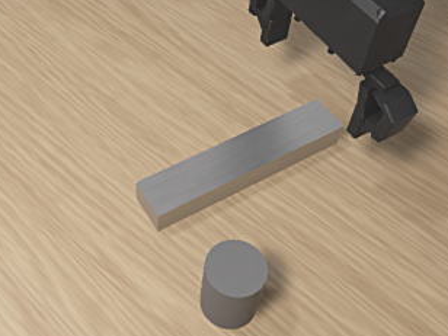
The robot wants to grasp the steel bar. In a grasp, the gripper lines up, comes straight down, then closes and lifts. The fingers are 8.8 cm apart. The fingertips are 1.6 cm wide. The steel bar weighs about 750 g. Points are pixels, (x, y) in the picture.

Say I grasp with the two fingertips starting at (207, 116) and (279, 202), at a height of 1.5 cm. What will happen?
It's held firmly, and lifts cleanly.
